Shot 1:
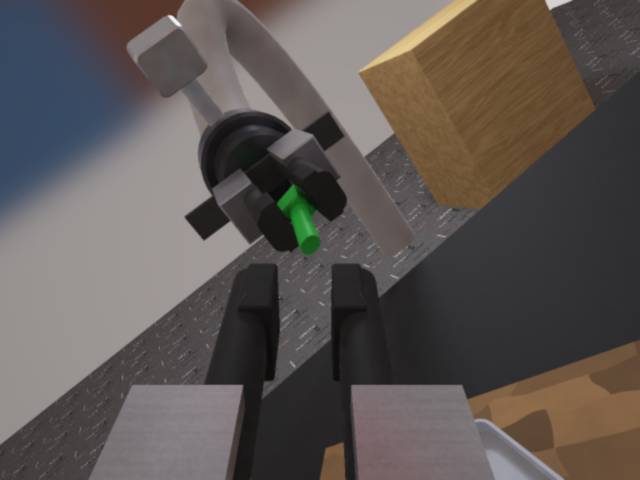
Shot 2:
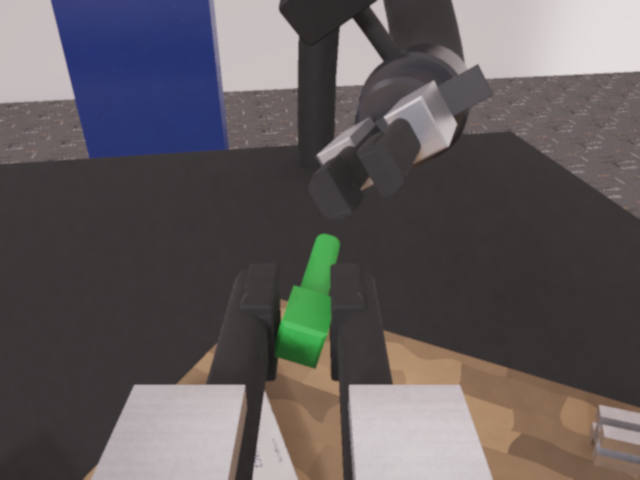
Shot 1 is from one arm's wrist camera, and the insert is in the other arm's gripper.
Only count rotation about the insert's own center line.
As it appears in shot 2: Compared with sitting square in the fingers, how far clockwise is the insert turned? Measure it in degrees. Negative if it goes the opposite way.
15
